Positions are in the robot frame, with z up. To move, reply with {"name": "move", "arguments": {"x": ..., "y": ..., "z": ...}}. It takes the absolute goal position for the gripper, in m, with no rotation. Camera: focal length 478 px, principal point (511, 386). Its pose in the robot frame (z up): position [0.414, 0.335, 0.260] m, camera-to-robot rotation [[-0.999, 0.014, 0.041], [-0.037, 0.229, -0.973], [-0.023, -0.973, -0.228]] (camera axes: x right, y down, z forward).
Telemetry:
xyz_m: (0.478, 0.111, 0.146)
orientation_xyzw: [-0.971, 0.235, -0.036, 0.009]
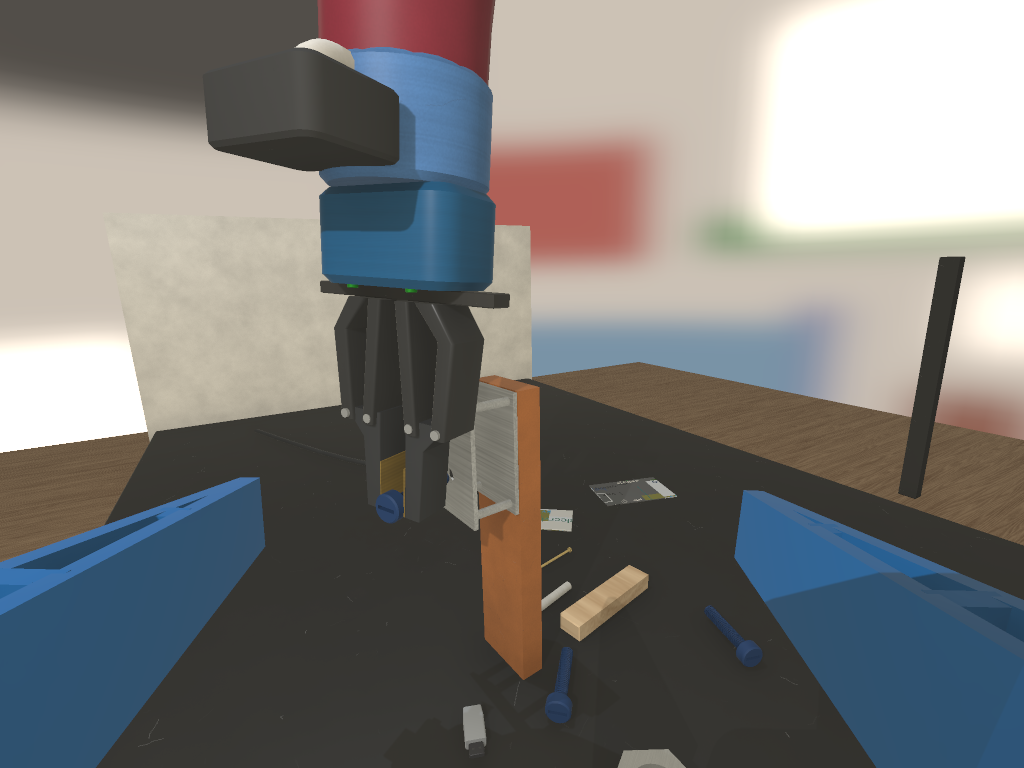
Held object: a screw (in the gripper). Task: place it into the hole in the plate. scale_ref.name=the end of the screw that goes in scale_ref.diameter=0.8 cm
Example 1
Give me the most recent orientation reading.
[-0.971, 0.235, -0.036, 0.009]
